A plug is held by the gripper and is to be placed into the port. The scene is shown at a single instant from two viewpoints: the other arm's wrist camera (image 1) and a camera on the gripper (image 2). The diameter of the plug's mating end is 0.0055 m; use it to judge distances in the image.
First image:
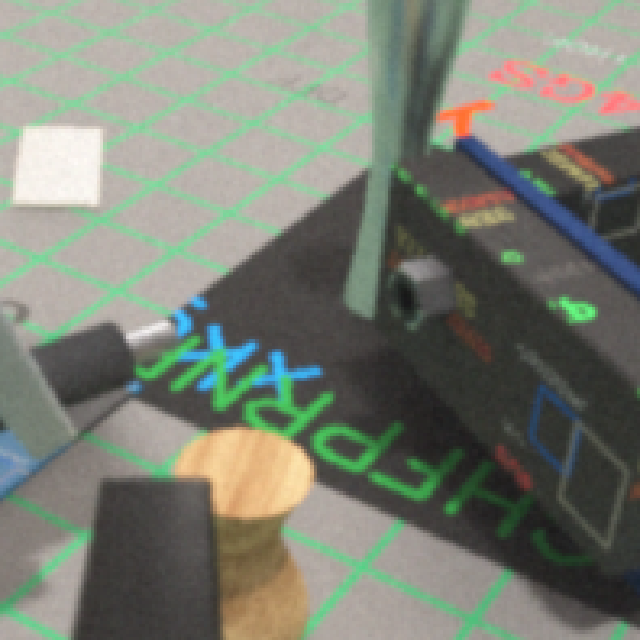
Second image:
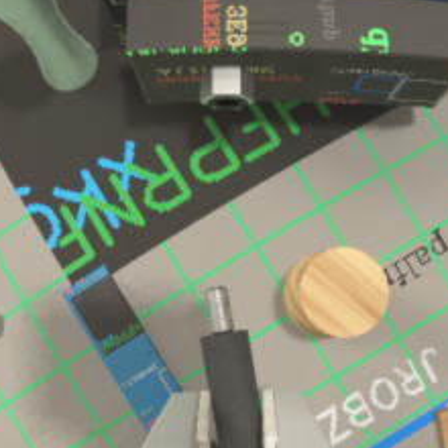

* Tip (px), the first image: [173, 334]
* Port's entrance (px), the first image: [405, 297]
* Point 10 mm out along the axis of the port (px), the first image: [358, 308]
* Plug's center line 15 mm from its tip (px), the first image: [97, 361]
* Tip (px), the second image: [215, 287]
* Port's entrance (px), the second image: [227, 102]
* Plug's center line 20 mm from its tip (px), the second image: [230, 371]
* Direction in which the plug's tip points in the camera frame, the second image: [-0.17, -0.98, -0.11]
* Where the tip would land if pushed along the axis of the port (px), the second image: [214, 101]
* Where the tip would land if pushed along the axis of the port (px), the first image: [397, 284]
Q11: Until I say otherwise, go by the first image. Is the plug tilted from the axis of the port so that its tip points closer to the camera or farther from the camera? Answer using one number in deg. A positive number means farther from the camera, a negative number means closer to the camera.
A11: 7
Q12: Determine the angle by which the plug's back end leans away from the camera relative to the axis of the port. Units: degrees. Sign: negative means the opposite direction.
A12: -7
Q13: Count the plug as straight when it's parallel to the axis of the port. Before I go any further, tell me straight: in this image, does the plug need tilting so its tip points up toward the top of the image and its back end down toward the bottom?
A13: No
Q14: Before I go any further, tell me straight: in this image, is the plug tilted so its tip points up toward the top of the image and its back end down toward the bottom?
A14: Yes
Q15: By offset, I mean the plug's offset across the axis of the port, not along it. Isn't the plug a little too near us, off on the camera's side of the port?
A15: No
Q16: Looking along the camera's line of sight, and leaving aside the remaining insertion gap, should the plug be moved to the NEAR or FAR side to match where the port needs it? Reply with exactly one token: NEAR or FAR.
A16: NEAR
